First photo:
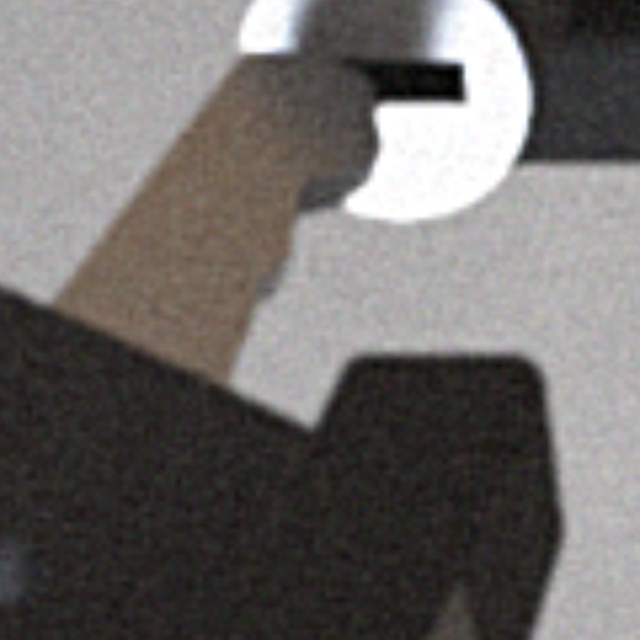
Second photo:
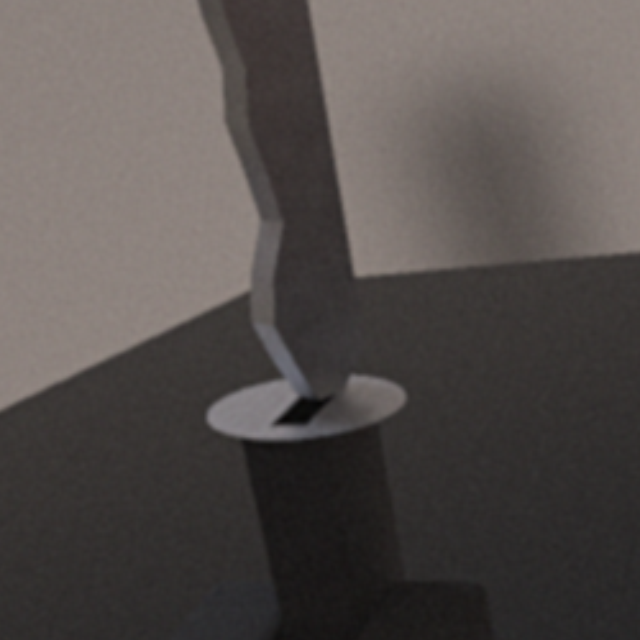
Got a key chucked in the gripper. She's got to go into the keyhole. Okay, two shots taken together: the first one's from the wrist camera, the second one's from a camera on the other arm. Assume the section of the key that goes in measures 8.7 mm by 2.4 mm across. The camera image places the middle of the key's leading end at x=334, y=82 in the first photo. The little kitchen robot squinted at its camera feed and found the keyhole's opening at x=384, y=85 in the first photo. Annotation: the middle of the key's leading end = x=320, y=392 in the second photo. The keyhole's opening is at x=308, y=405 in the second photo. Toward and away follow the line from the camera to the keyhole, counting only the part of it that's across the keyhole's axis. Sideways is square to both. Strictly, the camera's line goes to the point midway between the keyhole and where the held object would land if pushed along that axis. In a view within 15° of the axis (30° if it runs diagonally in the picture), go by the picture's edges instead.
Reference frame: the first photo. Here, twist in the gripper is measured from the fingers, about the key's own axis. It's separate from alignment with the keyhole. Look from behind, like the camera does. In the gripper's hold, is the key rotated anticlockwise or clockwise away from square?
It's rotated clockwise by 29 degrees.

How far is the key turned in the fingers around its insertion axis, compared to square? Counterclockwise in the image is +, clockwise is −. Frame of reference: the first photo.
-29°

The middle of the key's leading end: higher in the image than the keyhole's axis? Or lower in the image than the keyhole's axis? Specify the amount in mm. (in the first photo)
0.2 mm higher

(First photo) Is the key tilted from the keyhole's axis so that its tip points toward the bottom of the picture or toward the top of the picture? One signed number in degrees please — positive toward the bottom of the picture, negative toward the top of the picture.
0

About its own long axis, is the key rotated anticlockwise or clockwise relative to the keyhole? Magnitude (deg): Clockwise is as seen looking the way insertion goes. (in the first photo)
29° clockwise

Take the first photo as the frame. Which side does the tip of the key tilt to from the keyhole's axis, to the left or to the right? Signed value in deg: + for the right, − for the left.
1

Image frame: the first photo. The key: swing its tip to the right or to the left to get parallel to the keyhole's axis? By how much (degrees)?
1° left
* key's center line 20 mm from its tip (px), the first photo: x=226, y=242
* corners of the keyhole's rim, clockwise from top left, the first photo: x=293, y=59, x=467, y=59, x=474, y=110, x=301, y=110
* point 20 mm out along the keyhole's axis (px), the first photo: x=286, y=244
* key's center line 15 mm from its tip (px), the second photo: x=284, y=197
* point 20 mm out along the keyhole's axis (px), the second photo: x=254, y=134
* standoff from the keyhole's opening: 0.2 mm
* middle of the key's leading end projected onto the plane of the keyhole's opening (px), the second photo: x=321, y=394
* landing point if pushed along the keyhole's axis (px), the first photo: x=335, y=81

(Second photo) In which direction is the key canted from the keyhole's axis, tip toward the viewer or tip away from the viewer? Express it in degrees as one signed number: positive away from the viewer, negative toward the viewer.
-1
